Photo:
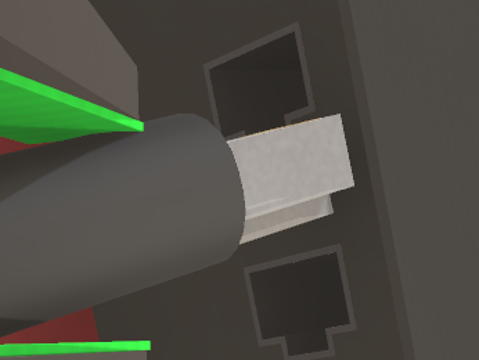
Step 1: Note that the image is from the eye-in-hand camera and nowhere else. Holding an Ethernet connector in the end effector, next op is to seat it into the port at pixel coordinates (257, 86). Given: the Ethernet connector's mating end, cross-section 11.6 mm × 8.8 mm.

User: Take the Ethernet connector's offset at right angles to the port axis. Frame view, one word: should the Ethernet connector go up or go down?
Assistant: up
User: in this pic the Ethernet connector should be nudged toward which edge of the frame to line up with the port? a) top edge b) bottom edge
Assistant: a
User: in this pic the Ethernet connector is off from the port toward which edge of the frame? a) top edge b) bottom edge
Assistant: b
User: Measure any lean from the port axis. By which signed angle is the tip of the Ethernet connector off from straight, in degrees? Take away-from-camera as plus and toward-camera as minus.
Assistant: -3.4°
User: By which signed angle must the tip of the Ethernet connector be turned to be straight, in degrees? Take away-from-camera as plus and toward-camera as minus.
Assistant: +3.4°
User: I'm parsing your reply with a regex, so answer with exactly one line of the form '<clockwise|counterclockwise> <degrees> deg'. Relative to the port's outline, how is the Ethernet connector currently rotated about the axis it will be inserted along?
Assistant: clockwise 5.4 deg
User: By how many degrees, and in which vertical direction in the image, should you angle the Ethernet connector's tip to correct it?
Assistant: 8.2° down
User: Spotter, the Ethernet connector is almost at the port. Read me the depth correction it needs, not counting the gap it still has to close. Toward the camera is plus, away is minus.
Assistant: -8.3 mm
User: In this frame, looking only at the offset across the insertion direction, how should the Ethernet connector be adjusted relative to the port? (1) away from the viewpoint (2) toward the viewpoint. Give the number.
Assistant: 1
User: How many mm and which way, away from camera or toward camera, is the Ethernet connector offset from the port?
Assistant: 8.3 mm toward the camera.
